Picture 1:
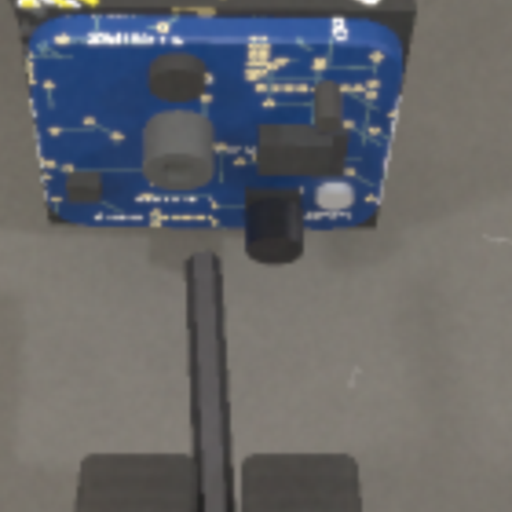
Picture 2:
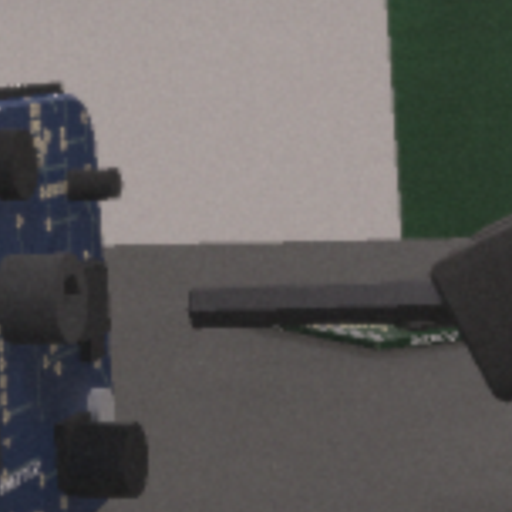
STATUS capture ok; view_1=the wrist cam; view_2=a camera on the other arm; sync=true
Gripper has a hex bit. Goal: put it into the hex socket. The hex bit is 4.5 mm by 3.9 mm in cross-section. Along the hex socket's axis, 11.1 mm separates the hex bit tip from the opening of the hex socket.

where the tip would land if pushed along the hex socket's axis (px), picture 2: (84, 309)
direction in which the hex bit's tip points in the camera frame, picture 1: [-0.05, -0.74, 0.67]
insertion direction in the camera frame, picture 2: [-0.91, 0.05, 0.42]
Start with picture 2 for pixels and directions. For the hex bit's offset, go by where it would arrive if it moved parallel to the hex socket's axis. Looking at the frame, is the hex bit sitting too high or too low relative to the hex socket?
Too low
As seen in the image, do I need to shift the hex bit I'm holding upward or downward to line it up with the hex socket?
upward
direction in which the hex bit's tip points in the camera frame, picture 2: [-0.93, 0.06, 0.36]
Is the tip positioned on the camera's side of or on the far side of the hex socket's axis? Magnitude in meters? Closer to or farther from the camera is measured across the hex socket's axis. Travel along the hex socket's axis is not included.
0.0035 m to the far side
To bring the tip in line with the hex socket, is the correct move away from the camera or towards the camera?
towards
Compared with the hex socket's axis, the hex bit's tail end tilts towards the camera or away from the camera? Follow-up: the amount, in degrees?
3° away
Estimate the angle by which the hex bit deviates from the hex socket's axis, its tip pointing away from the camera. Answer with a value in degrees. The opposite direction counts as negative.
-3
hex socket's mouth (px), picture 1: (178, 172)
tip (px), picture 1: (203, 258)
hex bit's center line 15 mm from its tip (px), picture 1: (208, 376)
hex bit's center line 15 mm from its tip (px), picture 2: (347, 303)
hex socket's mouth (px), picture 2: (71, 298)
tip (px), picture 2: (192, 307)
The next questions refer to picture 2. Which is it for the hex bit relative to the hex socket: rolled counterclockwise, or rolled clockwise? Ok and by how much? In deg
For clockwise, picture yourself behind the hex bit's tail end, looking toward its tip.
1° counterclockwise
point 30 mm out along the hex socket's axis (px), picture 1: (170, 403)
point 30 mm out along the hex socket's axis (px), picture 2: (376, 293)
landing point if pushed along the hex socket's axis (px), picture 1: (204, 178)
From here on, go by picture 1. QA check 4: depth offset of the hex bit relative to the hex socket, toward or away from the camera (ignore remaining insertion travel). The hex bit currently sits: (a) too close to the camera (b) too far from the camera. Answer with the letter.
b
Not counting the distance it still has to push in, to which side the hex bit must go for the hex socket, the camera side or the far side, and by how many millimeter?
To the camera side, 1.5 mm.
